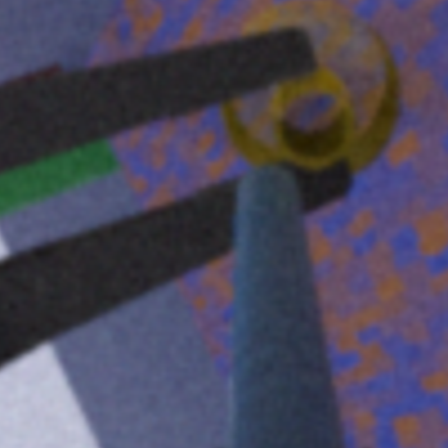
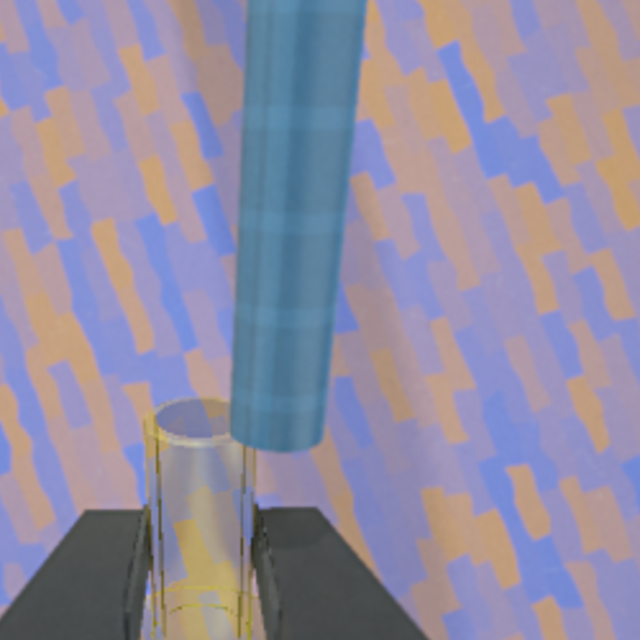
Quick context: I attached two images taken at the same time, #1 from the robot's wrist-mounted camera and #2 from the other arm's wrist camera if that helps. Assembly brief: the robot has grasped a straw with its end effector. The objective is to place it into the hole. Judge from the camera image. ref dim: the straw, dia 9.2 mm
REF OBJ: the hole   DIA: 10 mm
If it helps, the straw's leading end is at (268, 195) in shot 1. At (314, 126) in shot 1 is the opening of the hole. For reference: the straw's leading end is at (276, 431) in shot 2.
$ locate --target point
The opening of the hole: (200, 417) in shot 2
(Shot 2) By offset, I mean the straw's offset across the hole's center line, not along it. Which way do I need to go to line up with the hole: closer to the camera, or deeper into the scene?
Deeper into the scene.
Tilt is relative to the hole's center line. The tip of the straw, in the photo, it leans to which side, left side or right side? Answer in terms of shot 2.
left
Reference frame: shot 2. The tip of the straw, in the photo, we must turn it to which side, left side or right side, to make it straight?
right
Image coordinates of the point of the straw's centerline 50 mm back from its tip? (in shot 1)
(275, 291)
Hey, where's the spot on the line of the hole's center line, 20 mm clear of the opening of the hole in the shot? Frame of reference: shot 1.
(318, 146)
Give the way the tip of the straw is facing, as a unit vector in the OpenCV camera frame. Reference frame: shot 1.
[0.01, -0.28, 0.96]
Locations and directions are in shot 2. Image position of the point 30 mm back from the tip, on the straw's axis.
(300, 89)
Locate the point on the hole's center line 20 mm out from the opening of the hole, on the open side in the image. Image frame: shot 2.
(198, 233)
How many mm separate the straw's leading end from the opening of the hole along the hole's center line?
2.9 mm
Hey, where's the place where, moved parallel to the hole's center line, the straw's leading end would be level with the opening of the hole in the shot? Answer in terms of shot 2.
(275, 457)
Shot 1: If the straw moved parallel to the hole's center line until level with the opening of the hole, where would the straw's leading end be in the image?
(268, 191)
